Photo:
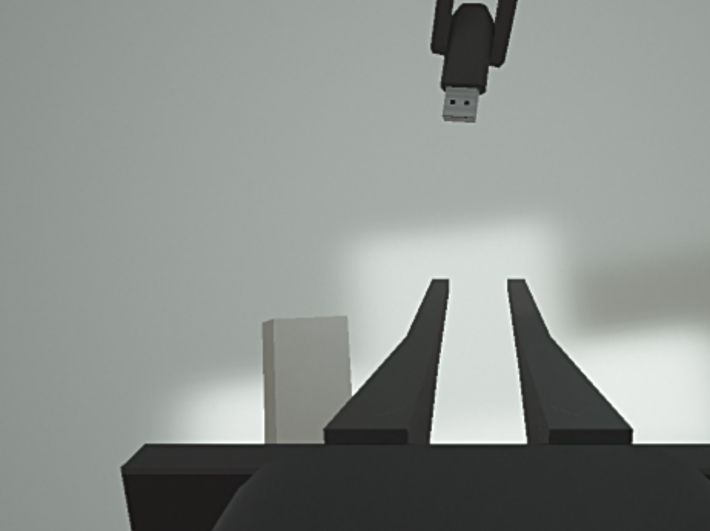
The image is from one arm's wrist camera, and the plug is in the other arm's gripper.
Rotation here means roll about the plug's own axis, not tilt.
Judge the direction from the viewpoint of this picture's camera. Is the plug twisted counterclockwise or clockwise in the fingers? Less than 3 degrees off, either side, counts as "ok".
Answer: Counterclockwise
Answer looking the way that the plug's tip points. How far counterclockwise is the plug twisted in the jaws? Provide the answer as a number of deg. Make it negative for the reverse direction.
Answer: -19.4
